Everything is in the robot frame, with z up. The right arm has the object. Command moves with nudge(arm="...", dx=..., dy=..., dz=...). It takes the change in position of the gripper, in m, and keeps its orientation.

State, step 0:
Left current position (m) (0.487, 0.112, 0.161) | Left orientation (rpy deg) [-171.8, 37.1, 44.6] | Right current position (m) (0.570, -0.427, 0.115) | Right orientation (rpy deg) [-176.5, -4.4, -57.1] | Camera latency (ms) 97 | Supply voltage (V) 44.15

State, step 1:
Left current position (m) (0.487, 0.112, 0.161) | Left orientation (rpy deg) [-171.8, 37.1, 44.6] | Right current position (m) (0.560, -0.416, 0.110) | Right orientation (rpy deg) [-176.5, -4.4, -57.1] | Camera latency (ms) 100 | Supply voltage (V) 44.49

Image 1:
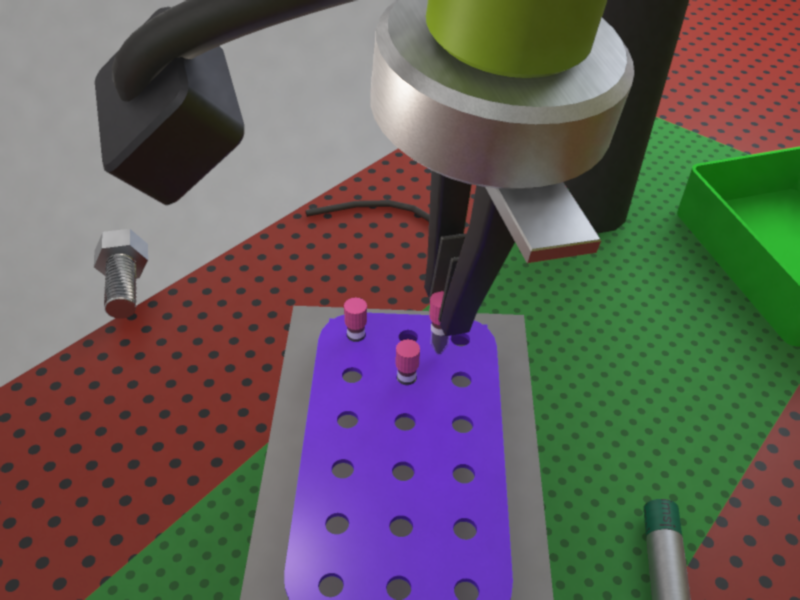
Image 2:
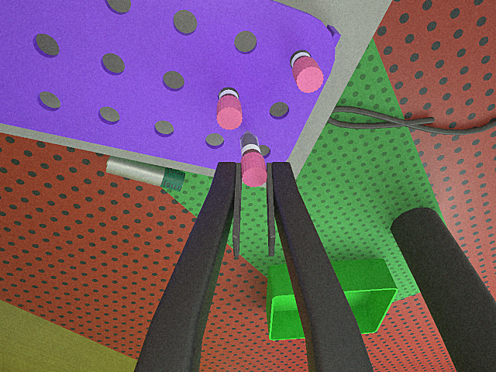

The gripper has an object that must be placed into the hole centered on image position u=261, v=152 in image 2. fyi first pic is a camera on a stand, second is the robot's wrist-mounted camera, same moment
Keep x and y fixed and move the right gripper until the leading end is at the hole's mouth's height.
nudge(arm="right", dx=0.000, dy=0.000, dz=-0.001)
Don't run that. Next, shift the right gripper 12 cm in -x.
nudge(arm="right", dx=-0.120, dy=0.000, dz=0.000)
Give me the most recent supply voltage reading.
44.49 V
